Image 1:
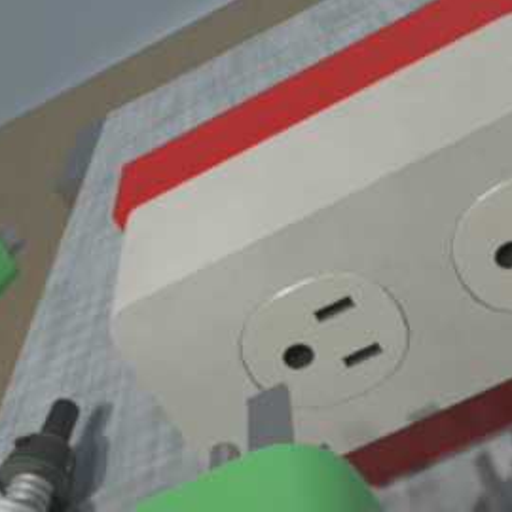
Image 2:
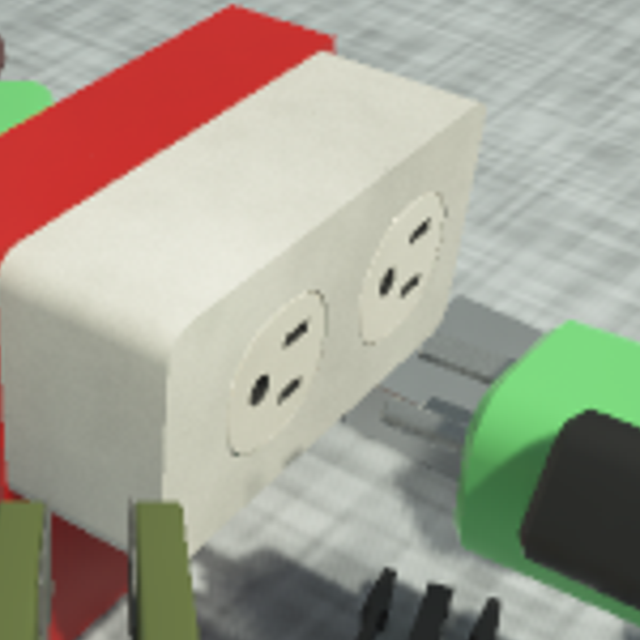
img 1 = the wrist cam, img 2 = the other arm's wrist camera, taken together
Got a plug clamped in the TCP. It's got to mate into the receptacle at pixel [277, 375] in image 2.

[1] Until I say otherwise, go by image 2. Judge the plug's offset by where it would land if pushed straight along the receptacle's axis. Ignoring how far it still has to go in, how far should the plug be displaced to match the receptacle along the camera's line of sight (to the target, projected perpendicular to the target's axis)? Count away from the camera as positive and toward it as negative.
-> +17.1 mm
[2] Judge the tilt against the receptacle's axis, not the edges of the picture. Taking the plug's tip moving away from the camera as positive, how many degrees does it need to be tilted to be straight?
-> -4°
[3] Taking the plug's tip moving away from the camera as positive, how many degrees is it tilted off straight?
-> 4°
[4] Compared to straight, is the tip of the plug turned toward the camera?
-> No
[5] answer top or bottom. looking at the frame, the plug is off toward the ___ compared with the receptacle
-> top
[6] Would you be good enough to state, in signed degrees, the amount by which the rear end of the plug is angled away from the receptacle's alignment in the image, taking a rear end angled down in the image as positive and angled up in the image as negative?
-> -2°
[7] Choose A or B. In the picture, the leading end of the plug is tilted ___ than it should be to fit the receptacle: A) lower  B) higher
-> A
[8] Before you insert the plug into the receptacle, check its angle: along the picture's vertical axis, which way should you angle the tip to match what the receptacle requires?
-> Up
